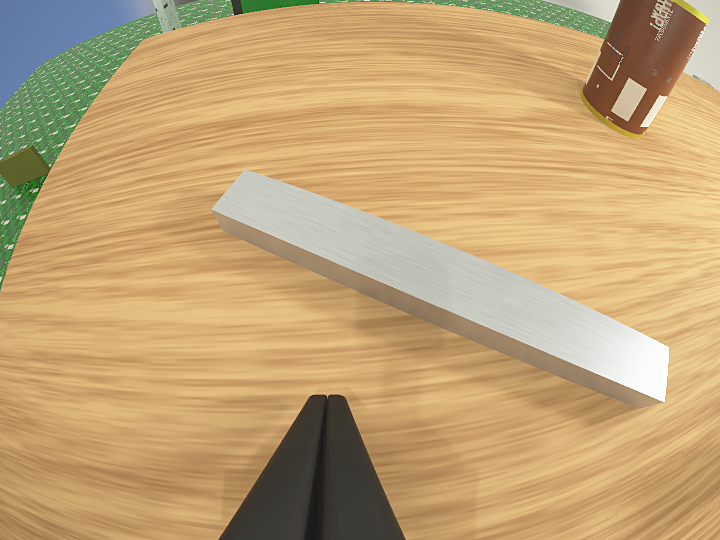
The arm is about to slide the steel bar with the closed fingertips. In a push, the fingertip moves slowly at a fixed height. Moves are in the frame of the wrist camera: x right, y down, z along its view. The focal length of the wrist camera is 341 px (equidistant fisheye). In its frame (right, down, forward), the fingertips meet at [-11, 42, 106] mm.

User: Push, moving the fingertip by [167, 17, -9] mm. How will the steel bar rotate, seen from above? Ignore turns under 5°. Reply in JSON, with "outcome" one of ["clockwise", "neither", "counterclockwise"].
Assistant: {"outcome": "neither"}

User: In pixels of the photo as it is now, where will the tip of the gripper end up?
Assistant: [693, 396]
